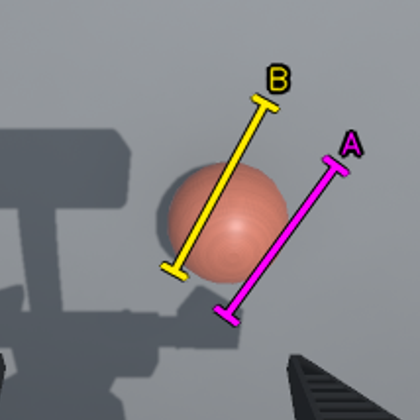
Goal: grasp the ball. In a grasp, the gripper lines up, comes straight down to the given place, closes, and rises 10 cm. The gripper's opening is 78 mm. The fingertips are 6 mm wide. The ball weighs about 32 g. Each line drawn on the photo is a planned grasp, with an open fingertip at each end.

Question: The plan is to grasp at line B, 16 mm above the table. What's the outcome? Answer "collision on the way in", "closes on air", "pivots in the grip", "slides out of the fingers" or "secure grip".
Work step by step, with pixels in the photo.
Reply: Open fingertips: (174, 271) and (265, 103)
Way in: clear.
The fingers overlap it by 30 mm from their tips.
Width at the pads: 45 mm
Once gripped, the pads press on it about 10° from head-on.
Weight: about 32 g
Center of mass: (227, 223), 8 mm horizontally from the middle of where it's gripped
The pads can hold that.
Answer: secure grip
